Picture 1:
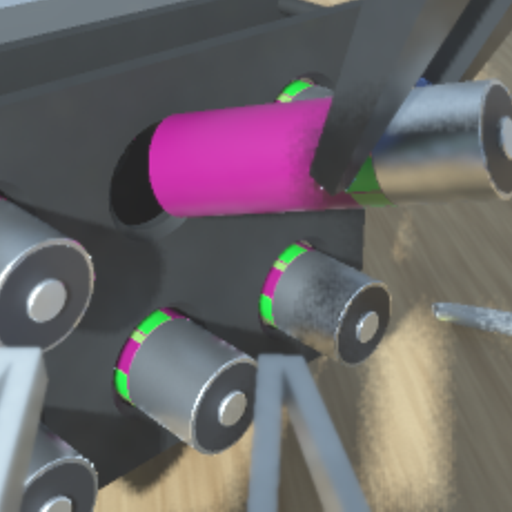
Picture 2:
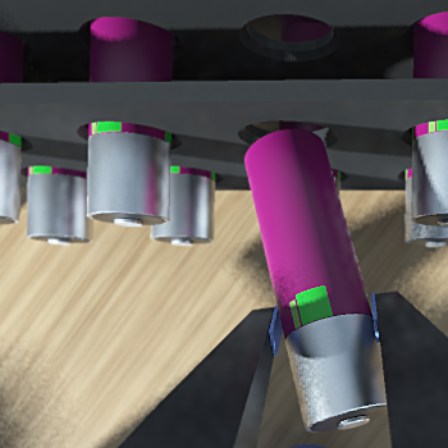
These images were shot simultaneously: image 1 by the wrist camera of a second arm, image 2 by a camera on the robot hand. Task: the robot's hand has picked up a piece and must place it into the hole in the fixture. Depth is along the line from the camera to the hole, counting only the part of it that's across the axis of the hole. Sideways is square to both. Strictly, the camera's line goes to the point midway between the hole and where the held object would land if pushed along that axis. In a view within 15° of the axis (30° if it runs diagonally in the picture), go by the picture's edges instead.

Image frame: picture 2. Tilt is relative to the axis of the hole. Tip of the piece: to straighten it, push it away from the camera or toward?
Toward
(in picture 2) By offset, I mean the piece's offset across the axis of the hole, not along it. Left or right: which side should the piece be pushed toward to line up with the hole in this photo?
right
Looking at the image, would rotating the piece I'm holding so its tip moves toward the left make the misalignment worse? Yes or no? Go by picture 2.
Yes
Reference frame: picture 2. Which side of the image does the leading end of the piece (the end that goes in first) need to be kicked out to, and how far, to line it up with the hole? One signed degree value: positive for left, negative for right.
-13°
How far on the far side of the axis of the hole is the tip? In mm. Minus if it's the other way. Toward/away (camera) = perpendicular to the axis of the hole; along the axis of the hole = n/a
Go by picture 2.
-5
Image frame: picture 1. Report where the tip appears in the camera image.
[179, 165]
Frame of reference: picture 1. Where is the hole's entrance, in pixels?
[160, 180]
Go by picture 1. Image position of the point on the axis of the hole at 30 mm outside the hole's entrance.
[260, 230]
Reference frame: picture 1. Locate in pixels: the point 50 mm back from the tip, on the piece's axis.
[399, 147]
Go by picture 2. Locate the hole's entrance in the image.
[288, 137]
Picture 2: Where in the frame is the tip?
[284, 154]
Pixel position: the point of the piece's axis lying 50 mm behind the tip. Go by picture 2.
[330, 334]
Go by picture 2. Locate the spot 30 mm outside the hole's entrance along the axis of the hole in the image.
[287, 249]
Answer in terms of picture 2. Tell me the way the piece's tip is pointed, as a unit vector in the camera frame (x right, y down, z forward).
[-0.24, -0.91, 0.33]
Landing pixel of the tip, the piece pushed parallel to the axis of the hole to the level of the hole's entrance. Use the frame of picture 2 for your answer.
[285, 130]
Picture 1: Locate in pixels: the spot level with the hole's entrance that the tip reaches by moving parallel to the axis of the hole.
[160, 156]
